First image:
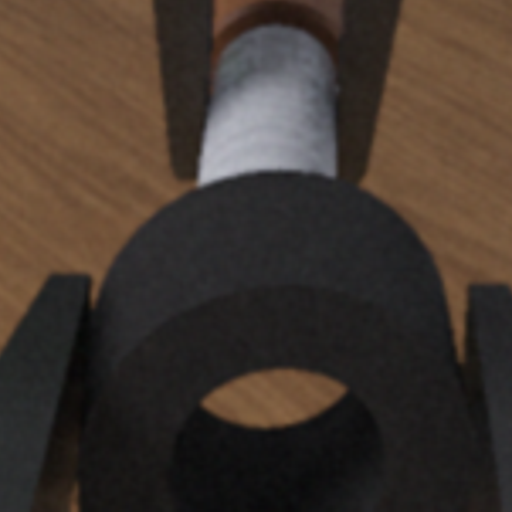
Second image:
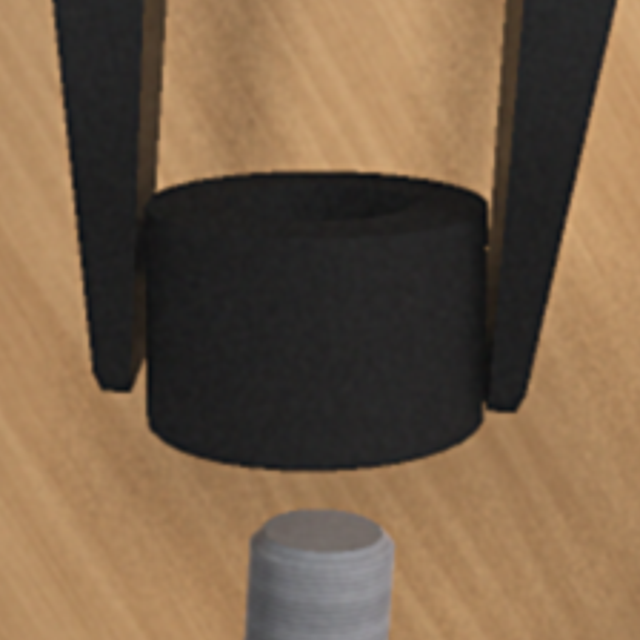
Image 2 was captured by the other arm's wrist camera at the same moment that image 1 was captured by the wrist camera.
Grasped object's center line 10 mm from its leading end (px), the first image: (274, 412)
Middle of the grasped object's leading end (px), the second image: (316, 417)
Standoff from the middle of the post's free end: 10.1 mm
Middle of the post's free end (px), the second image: (323, 530)
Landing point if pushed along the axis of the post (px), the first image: (275, 266)
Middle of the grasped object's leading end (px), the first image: (271, 335)
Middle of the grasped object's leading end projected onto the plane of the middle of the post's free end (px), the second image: (309, 543)
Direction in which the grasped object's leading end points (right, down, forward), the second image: [-0.02, 0.99, 0.16]
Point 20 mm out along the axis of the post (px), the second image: (339, 282)
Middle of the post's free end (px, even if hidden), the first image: (259, 303)

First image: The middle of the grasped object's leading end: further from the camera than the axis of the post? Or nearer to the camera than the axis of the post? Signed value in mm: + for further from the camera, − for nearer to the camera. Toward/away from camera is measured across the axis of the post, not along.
-3.0

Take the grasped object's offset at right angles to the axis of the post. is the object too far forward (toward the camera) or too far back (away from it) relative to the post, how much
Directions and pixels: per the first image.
too far forward, 3.0 mm
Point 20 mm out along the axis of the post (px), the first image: (249, 452)
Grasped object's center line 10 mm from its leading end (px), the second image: (317, 289)

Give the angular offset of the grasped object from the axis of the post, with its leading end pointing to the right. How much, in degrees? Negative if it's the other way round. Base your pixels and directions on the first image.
-3.2

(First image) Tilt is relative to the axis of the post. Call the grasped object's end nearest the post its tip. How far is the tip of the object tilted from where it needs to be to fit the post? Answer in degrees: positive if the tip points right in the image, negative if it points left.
-3.2°
